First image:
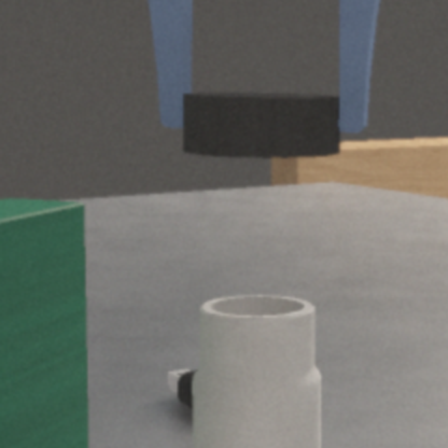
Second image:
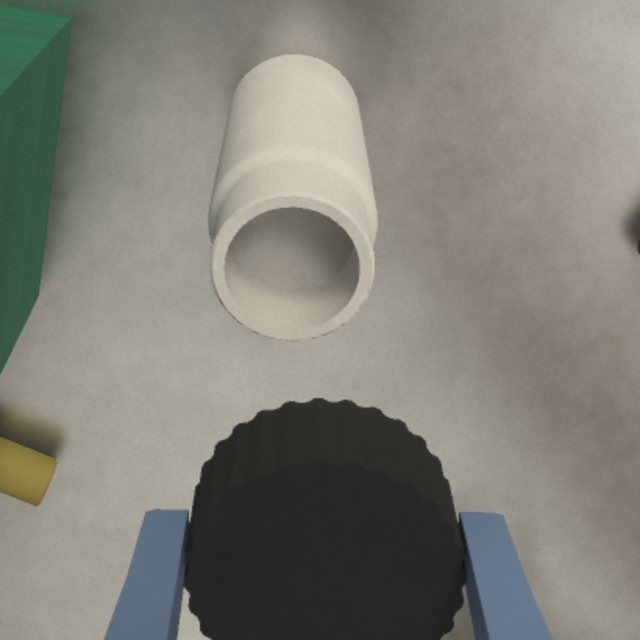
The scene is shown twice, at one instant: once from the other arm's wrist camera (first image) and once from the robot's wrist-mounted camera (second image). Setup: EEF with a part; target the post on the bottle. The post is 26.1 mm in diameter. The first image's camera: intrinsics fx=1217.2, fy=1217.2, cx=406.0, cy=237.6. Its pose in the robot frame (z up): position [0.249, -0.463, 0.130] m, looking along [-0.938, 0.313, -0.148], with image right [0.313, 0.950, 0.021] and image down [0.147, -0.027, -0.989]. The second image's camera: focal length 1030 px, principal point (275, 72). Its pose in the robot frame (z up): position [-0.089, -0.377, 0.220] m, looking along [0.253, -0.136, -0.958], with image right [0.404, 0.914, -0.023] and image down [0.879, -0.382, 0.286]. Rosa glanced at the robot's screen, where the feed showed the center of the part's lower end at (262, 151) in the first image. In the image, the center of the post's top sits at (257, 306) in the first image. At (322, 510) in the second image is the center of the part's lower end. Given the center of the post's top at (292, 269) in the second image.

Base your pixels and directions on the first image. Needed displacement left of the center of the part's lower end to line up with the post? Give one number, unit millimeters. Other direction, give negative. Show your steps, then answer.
Leading end at (262, 151), post at (257, 306)
Gap along the axis ≈ 36.4 mm
Pushed straight on, it lands at (261, 320)
Its miss has a component of 4.1 px right
Scale that way ≈ 4.54 px/mm
Offset = 4.1 / 4.54 = 0.9 mm
=> 0.9
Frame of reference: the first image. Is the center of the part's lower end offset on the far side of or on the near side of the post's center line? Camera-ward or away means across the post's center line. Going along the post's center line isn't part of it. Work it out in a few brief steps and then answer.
The first image: leading end at (262, 151), post at (257, 306)
The second image: leading end at (322, 510), post at (292, 269)
Let g be the gap along the axis, d the offset away from the first image's camera, and s the offset to the right in the first image
s ≈ 0.9 mm
In the first image it looks 32.5 mm out along the axis: 0.98 g + 0.2 d = 32.5
In the second image it looks 30.1 mm out along the axis: 0.46 g - 0.87 d - 0.2 s = 30.1
Solving: g = 36.3 mm, d = -15.6 mm
=> near side
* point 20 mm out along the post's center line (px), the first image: (257, 219)
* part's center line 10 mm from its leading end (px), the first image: (262, 104)
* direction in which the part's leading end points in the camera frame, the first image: [-0.02, 0.99, 0.14]
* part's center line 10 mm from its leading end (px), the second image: (324, 568)
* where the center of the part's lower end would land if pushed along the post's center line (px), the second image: (317, 353)
